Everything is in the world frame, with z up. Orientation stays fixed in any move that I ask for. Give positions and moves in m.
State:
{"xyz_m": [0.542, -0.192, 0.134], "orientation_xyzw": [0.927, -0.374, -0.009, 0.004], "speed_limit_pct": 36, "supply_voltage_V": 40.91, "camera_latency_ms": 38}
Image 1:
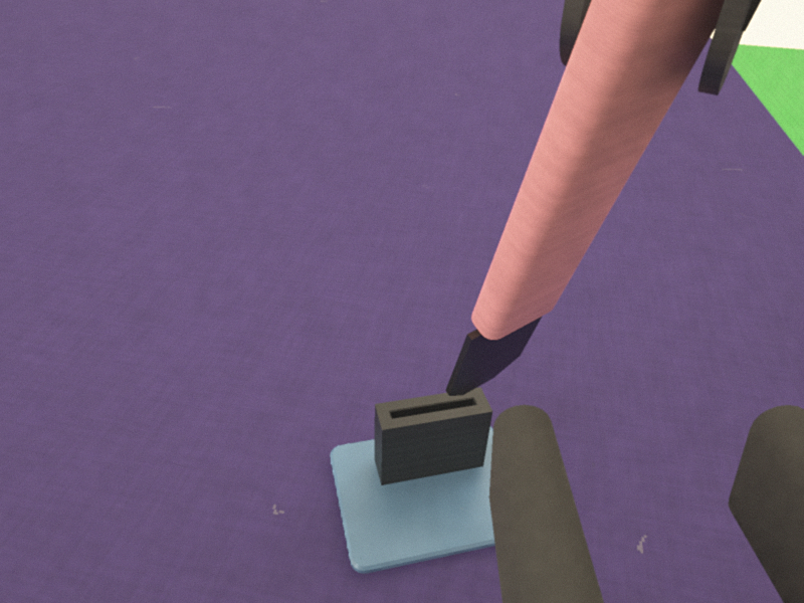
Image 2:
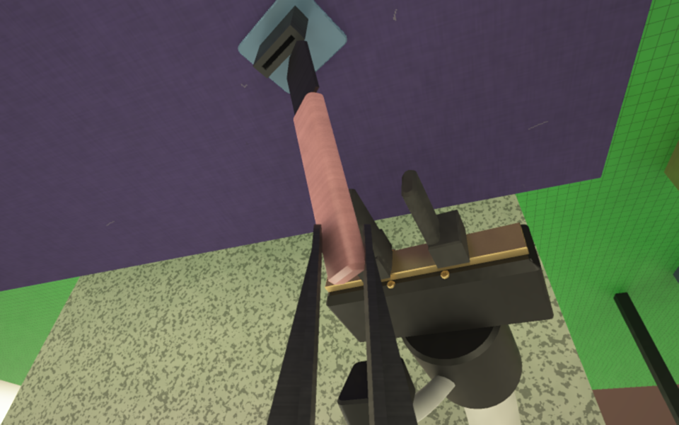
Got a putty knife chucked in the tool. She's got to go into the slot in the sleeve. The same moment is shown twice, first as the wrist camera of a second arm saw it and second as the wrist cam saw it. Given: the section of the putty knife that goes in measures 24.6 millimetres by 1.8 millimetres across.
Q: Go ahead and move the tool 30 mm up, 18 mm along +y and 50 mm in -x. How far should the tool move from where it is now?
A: [-0.050, 0.018, 0.030]
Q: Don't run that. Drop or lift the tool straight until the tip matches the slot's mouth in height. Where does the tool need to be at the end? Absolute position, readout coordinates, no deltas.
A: [0.542, -0.192, 0.125]
